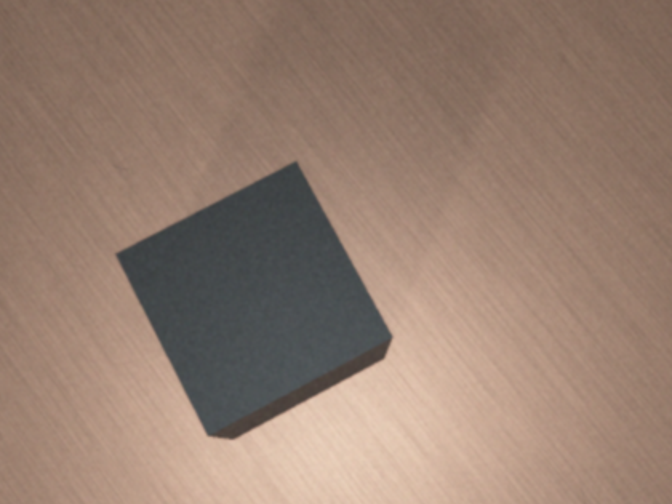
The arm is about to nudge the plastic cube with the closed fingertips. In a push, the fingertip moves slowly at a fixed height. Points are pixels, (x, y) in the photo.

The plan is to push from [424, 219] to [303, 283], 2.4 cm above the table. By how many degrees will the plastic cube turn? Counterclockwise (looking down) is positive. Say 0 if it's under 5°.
0
